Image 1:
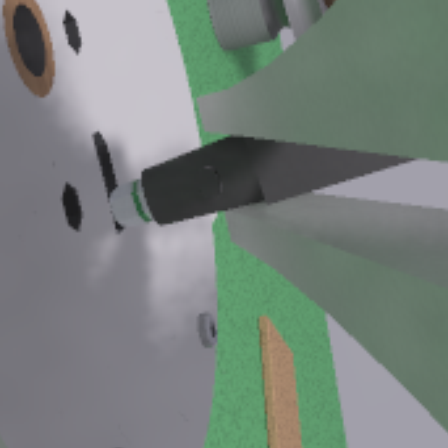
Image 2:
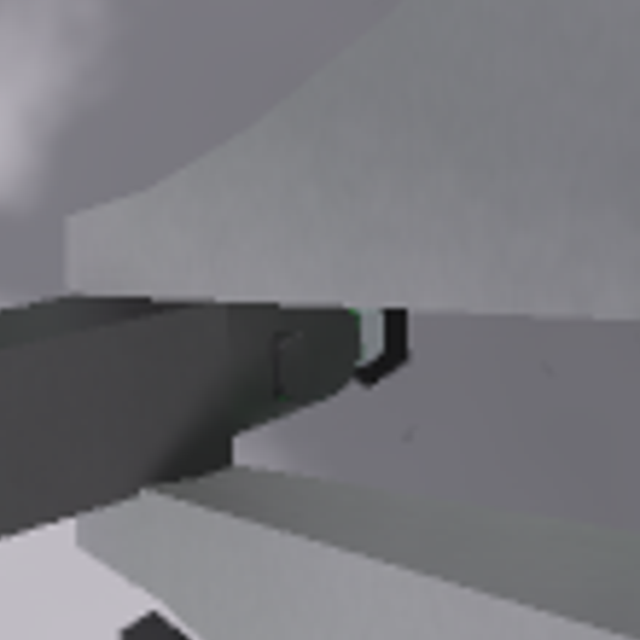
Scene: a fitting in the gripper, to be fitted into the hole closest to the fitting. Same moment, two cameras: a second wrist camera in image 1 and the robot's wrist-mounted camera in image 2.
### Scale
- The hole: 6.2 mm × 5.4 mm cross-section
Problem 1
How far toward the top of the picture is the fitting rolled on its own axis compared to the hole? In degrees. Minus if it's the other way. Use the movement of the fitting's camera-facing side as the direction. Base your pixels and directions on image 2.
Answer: -4
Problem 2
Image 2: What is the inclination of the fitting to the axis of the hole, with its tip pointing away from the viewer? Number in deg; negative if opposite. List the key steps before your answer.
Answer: If it were straight, the fitting would be seen about 31° from end-on
It's seen about 34° from end-on
Its tail end leans 34 - 31 = 3° away from the viewer, so its tip points toward the viewer
Answer: -3
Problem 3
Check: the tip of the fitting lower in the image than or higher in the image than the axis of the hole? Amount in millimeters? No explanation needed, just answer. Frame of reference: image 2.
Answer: 0.5 mm higher
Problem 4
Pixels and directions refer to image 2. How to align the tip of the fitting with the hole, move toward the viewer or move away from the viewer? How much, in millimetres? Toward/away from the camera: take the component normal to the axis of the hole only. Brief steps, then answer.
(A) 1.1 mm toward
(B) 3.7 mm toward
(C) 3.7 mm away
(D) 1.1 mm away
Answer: Image 2: tip at [357, 326], hole at [366, 334]
Image 1: tip at [115, 209], hole at [72, 207]
Let g be the gap along the axis, d the offset away from image 2's camera, and s the offset downward in image 2
s ≈ -0.5 mm
In image 2 it looks 0.4 mm out along the axis: 0.51 g + 0.86 d = 0.4
In image 1 it looks 5.2 mm out along the axis: 0.93 g + 0.36 d - 0.09 s = 5.2
Solving: g = 7.0 mm, d = -3.7 mm
Answer: C
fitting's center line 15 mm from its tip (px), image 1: [230, 172]
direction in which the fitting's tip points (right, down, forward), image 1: [-0.91, 0.31, 0.28]
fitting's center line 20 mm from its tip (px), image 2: [147, 380]
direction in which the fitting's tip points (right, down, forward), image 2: [0.71, -0.13, 0.69]
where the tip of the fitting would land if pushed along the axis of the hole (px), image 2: [416, 321]
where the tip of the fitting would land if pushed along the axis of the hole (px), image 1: [65, 219]
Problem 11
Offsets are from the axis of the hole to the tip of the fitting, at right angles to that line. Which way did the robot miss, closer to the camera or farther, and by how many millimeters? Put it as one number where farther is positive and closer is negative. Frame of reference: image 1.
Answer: -3.3 mm
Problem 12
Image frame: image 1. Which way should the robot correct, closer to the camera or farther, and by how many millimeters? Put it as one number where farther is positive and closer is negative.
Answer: +3.3 mm
